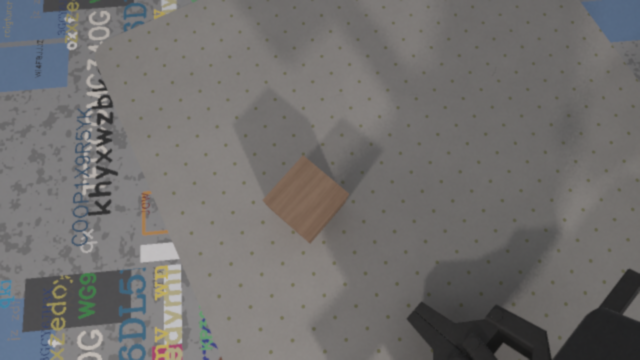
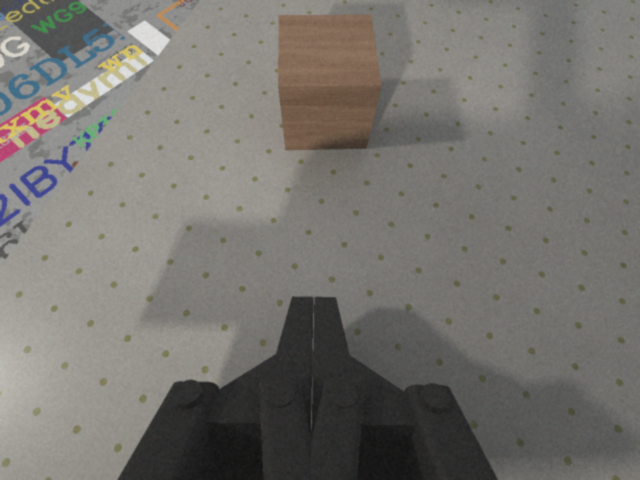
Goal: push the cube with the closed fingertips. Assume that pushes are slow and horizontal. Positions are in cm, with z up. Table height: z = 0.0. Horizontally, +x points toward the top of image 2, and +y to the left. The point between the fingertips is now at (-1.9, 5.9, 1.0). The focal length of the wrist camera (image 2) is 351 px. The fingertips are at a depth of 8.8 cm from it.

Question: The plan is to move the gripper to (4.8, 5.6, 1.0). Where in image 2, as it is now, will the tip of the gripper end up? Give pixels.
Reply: (324, 115)

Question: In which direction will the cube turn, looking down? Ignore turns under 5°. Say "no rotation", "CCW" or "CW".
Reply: no rotation

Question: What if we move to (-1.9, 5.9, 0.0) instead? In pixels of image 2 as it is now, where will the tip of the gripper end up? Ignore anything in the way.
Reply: (313, 334)
